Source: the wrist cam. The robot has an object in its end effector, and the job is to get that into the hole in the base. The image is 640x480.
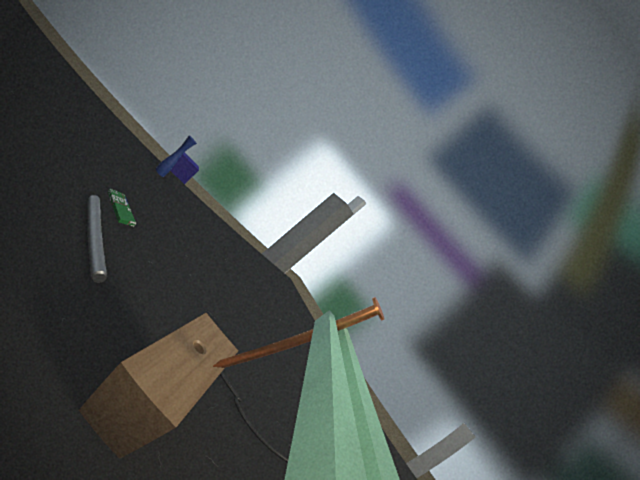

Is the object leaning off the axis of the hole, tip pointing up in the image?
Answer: yes
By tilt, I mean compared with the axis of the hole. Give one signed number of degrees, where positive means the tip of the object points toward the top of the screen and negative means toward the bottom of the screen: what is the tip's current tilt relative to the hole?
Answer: 15
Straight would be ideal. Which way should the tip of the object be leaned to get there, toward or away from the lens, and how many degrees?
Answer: Toward the lens, 10°
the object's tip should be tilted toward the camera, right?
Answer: yes
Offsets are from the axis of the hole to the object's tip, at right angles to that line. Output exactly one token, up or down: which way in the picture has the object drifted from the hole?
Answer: down
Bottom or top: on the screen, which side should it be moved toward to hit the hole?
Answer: top
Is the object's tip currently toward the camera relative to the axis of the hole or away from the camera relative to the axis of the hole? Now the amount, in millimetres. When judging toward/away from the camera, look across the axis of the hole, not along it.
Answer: toward, 6 mm
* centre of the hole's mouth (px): (199, 347)
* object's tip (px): (213, 366)
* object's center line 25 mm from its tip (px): (254, 354)
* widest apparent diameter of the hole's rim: 13 px
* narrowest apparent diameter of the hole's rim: 7 px
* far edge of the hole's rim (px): (202, 345)
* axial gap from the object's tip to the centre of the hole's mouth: 3 mm
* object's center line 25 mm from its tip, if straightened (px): (249, 338)
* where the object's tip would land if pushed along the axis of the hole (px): (209, 369)
